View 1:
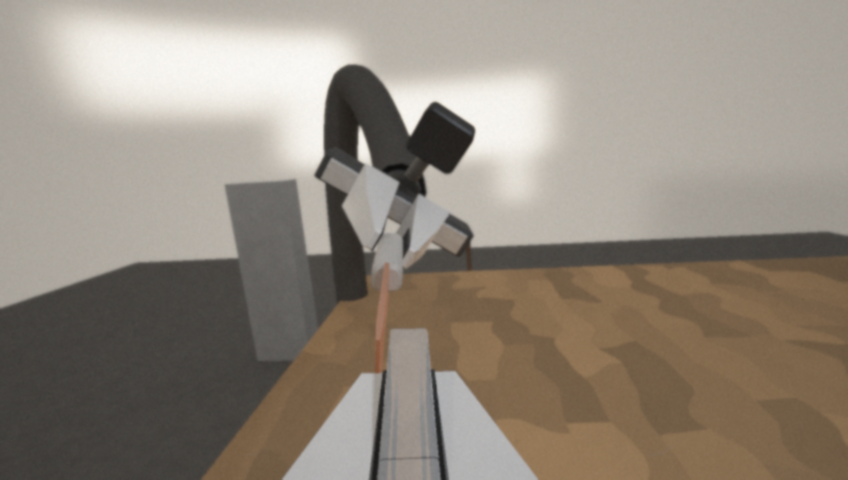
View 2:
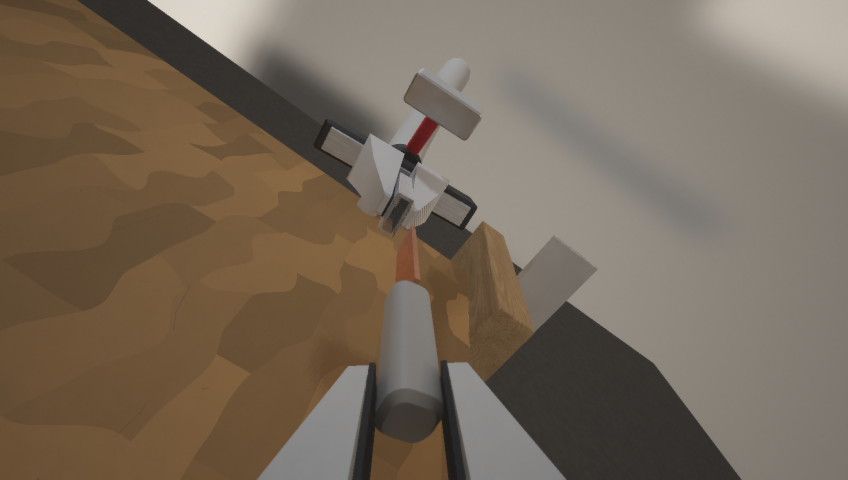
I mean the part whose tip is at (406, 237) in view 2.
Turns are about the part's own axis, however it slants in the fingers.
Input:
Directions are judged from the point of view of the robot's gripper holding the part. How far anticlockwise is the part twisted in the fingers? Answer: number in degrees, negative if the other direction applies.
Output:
-27
